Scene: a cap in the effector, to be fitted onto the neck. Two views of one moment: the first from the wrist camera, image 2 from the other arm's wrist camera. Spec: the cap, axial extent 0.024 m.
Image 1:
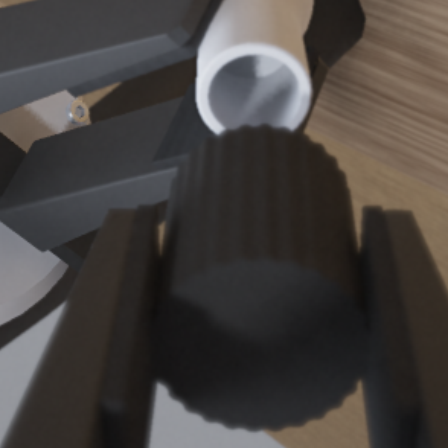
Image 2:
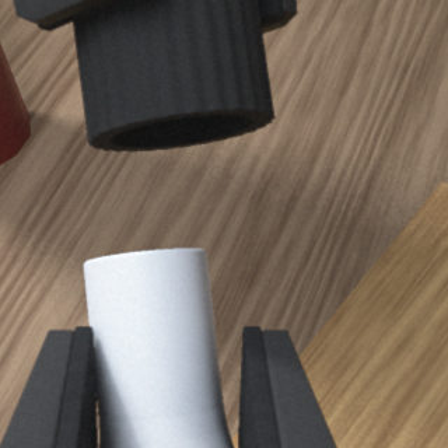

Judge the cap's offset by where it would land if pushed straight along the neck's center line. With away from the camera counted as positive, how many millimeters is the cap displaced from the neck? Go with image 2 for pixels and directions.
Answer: -4.2 mm
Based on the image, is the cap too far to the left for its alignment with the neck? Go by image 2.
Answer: No
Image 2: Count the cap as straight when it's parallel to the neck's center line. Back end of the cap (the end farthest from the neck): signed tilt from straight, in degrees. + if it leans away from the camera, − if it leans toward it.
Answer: -2°
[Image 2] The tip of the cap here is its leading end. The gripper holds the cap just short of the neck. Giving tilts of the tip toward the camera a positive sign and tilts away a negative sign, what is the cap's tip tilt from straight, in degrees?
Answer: -2°
